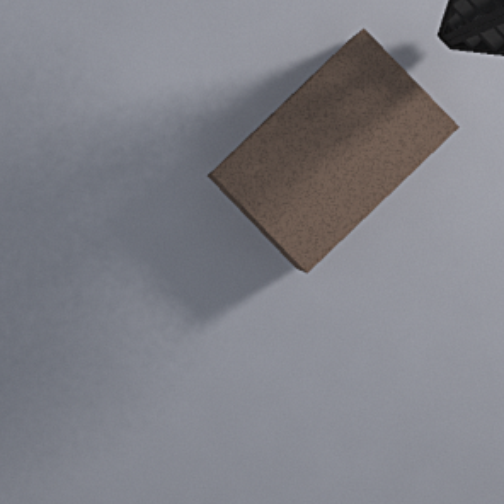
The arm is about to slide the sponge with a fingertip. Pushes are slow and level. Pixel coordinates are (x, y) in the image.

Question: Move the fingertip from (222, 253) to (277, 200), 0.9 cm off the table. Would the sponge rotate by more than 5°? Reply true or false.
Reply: false
